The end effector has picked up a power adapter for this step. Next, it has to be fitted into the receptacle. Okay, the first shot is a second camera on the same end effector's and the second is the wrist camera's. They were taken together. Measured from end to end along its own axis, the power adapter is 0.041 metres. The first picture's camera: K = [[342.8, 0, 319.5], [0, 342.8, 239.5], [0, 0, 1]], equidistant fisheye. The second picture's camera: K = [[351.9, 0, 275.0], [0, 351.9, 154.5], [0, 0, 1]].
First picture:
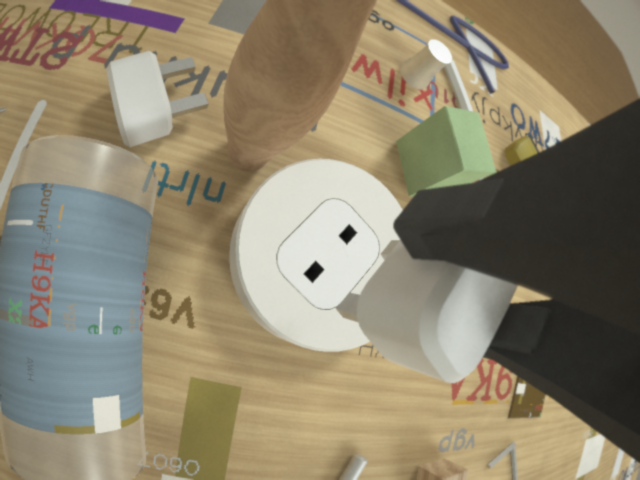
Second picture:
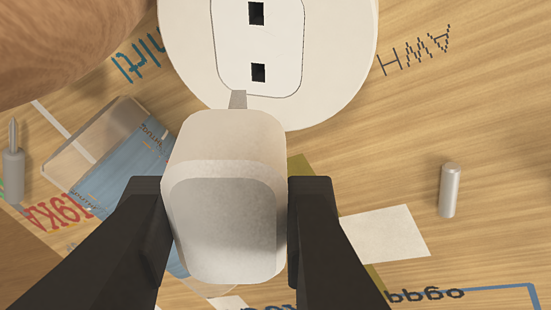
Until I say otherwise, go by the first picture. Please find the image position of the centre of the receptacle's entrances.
(331, 252)
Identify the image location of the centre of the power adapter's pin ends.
(367, 277)
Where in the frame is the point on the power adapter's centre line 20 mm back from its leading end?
(417, 283)
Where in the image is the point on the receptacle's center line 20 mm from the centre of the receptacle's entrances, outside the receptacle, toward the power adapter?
(354, 244)
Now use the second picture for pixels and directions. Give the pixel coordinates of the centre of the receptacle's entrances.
(257, 44)
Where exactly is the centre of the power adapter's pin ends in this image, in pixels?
(242, 130)
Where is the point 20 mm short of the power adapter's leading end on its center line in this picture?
(236, 174)
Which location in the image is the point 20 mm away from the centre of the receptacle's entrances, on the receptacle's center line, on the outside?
(240, 67)
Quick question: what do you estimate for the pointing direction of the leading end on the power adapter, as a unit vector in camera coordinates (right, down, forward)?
[0.00, -0.62, 0.79]
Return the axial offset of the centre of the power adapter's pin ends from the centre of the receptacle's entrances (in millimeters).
37 mm
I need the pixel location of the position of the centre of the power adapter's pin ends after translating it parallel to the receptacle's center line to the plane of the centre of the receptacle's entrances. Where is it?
(272, 77)
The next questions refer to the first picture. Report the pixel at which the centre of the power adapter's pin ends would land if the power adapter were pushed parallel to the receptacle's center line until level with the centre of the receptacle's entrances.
(321, 283)
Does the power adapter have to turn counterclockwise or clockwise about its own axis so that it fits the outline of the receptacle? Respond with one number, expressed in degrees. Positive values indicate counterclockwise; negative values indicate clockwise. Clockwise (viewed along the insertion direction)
0.0
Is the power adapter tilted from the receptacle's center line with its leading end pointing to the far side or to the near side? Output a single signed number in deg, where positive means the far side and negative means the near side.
-8.0
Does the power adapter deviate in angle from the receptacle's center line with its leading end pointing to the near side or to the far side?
Near side
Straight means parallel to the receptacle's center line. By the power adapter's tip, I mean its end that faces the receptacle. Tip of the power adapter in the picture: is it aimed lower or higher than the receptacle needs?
higher
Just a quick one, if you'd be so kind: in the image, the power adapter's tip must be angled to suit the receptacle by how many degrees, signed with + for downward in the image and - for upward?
+11.3°
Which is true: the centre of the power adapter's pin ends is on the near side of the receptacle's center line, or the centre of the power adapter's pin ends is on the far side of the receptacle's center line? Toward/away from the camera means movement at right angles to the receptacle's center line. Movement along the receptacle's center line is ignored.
Near side
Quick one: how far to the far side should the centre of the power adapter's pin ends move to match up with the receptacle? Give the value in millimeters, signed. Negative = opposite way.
+8
